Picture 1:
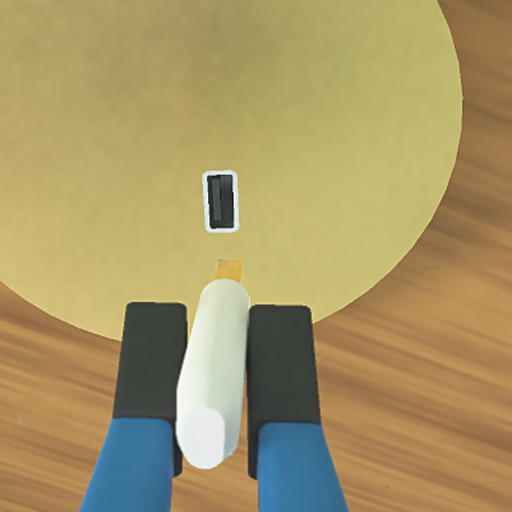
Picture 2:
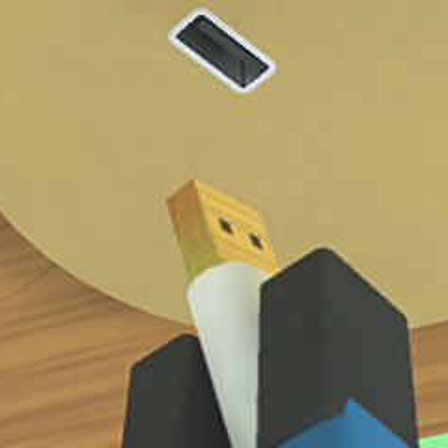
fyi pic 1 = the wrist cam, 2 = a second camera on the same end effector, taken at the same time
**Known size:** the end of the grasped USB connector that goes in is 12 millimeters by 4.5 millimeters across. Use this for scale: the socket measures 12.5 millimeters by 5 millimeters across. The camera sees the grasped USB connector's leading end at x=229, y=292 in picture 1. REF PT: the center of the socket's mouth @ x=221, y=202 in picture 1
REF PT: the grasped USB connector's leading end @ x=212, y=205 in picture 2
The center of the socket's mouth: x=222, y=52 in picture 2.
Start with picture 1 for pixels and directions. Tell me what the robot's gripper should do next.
Tilt the grasped USB connector's rear end 4 degrees right and 16 degrees farther from the camera, pivoting on its tip. Twist it 3 degrees counterclockwise, as seen from its rear end. Move the grasped USB connector 2 mm left and 1 mm closer to the camera. Then push it straight in.
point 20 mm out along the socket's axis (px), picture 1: x=220, y=260
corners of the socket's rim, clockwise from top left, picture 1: x=206, y=175, x=232, y=174, x=234, y=228, x=209, y=228
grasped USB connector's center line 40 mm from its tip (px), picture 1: x=210, y=400
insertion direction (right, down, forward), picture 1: [0.07, -0.57, 0.82]
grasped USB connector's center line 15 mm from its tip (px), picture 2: x=248, y=313
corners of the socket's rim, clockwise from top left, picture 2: x=173, y=36, x=201, y=12, x=270, y=67, x=243, y=89
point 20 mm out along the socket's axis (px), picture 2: x=227, y=155
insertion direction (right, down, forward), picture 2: [0.00, -0.70, 0.72]
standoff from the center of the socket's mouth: 28 mm
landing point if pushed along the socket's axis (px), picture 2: x=207, y=54
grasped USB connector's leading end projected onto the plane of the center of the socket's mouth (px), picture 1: x=229, y=206
